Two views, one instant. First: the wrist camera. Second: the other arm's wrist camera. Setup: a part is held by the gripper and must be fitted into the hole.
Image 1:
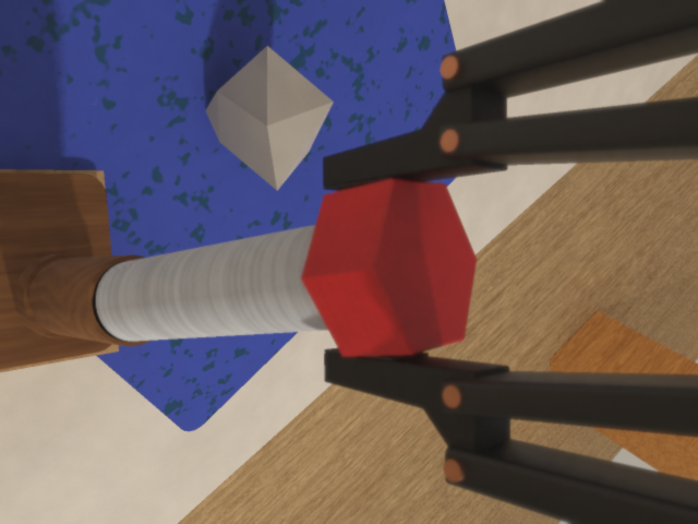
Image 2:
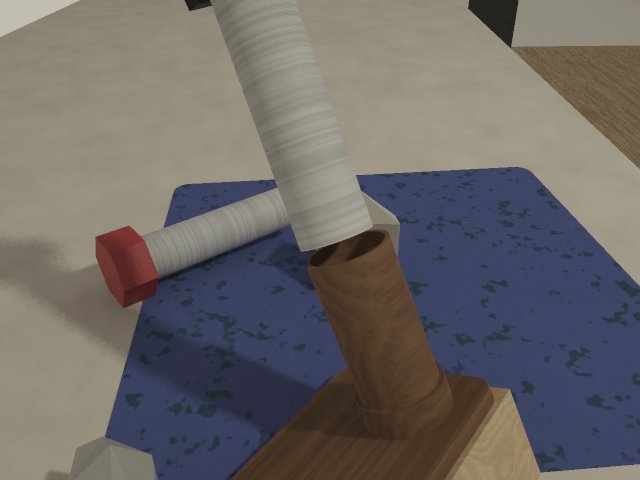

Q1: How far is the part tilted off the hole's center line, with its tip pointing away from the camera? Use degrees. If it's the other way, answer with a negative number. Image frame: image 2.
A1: -9
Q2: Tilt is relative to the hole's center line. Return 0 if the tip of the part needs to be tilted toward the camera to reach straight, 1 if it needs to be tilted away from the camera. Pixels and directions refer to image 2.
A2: 1
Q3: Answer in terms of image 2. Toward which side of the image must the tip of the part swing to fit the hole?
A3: Right
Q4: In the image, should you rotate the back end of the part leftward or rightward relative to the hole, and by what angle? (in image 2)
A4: Leftward, 2°
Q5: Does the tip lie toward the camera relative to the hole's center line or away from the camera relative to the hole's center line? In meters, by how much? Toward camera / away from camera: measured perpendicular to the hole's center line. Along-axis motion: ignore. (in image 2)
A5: 0.0017 m toward
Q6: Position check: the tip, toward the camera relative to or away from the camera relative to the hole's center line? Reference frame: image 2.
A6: toward
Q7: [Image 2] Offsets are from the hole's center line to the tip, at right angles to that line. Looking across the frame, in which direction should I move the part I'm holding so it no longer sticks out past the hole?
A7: To the right.
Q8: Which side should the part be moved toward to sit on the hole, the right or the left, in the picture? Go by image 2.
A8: right
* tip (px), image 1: [133, 301]
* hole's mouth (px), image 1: [133, 300]
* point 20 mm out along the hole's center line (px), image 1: [159, 302]
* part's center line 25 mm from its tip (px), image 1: [175, 295]
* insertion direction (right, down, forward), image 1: [-0.68, 0.01, 0.73]
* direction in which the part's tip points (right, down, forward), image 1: [-0.76, 0.11, 0.64]
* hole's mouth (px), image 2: [346, 248]
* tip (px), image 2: [336, 237]
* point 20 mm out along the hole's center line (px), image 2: [327, 199]
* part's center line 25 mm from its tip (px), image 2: [313, 173]
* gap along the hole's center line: 0.0057 m
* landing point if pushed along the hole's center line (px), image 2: [341, 251]
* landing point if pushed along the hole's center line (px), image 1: [125, 300]
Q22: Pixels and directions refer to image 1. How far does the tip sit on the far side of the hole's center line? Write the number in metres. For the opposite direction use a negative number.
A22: -0.0027
